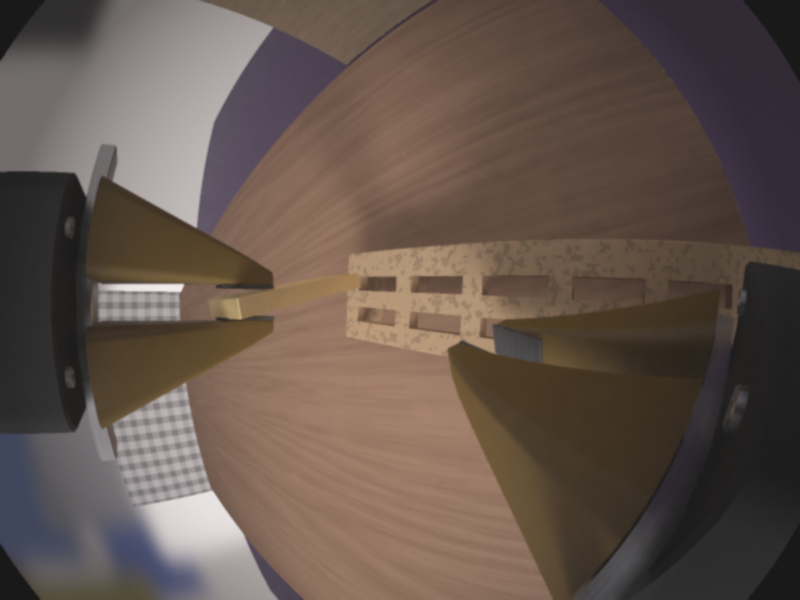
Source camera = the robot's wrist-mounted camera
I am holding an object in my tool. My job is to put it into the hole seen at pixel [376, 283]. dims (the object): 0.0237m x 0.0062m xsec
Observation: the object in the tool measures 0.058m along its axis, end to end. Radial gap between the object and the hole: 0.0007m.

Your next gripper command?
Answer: Tilt the object's back end 10° up in the image and 11° farther from the camera, pivoting on its tip. Twist it 3° clockwise, as seen from its back end. Move the object 7.5 mm closer to the camera. Then push it straight in.
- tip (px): [339, 281]
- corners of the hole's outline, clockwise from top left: [359, 276], [396, 275], [396, 292], [358, 290]
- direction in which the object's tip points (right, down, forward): [0.51, -0.19, 0.84]
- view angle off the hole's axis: 45°
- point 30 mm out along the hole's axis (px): [324, 280]
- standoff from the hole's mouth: 16.4 mm
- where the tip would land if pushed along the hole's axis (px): [365, 283]
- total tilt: 15°
